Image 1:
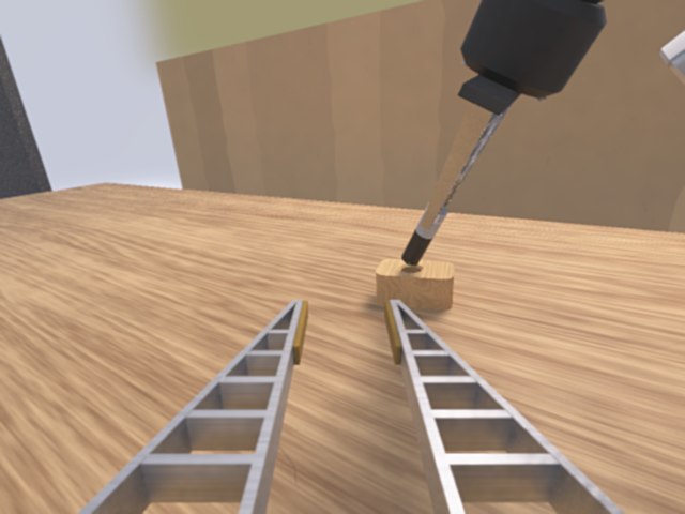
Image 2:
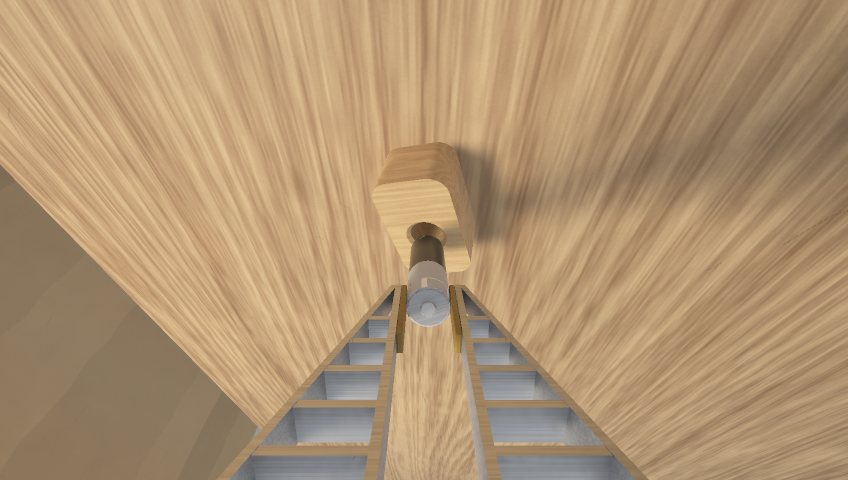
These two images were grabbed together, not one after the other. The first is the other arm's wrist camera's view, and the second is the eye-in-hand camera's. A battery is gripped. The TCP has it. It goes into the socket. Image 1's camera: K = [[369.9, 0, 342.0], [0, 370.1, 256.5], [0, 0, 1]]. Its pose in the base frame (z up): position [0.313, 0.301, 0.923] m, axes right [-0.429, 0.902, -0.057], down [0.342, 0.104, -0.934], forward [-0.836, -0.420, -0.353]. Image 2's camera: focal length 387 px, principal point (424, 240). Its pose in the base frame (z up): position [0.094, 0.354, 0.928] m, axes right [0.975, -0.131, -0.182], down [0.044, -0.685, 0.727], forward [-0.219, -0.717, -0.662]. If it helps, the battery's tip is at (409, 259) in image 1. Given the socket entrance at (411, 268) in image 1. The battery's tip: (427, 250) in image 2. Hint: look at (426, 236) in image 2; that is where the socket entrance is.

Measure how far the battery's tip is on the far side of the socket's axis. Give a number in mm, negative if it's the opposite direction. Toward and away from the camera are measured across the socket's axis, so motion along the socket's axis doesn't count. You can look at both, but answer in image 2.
0
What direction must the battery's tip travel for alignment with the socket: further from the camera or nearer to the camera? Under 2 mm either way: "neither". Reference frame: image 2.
neither
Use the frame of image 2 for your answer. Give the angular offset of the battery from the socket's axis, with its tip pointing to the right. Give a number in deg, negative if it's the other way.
-5.1
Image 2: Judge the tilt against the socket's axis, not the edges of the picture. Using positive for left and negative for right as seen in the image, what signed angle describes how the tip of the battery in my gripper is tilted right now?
5.1°
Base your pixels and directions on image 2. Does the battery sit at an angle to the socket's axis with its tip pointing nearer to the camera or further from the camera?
Further
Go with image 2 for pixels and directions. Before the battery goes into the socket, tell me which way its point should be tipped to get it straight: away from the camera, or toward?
Toward
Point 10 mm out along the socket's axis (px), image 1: (411, 256)
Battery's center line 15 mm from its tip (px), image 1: (417, 245)
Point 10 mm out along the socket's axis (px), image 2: (422, 253)
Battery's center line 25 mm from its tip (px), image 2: (427, 274)
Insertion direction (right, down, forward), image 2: [0.18, -0.73, 0.66]
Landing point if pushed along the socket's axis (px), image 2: (430, 237)
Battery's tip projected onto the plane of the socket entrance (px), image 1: (409, 268)
